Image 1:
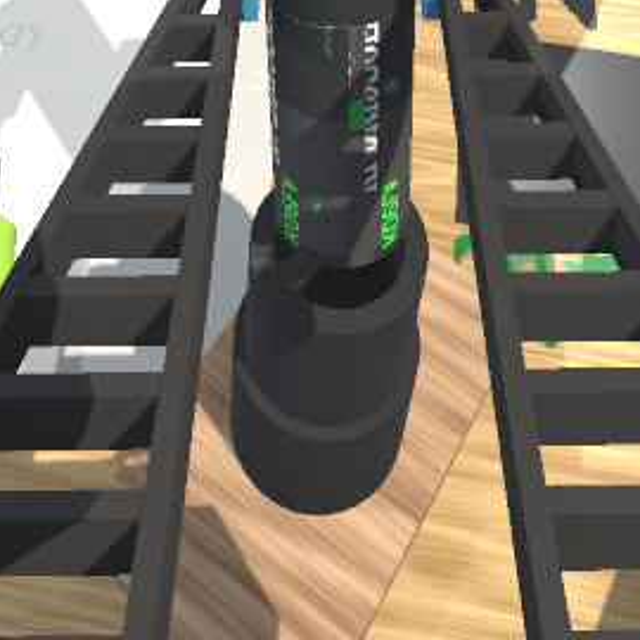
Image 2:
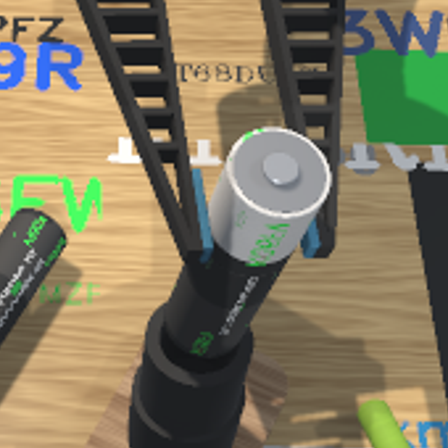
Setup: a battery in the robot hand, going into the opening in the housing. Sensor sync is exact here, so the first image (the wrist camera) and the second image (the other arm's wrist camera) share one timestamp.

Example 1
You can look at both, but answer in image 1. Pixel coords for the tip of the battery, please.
(342, 210)
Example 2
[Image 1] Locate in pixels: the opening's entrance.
(339, 242)
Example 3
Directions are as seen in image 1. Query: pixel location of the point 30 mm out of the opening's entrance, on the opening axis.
(354, 123)
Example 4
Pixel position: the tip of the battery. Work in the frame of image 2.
(203, 321)
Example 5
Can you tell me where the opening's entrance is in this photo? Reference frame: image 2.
(199, 338)
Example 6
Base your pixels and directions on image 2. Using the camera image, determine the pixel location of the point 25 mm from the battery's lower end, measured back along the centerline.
(226, 276)
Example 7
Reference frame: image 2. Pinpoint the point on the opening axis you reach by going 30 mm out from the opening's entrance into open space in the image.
(212, 273)
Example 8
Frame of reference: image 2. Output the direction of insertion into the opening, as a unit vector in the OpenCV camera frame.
[-0.01, 0.50, 0.86]
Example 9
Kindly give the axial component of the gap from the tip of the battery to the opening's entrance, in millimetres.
8.6 mm
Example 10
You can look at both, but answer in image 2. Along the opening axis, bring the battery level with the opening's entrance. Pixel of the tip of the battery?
(200, 338)
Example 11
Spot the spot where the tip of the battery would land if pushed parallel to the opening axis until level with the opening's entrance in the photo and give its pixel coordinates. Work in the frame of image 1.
(338, 242)
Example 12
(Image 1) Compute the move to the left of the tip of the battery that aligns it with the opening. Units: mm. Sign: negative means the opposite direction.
-0.2
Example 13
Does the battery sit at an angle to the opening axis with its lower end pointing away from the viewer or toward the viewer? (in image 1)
Toward
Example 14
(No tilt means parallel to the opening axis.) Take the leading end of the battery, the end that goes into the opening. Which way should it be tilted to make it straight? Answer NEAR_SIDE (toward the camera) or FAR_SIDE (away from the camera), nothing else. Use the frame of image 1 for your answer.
FAR_SIDE
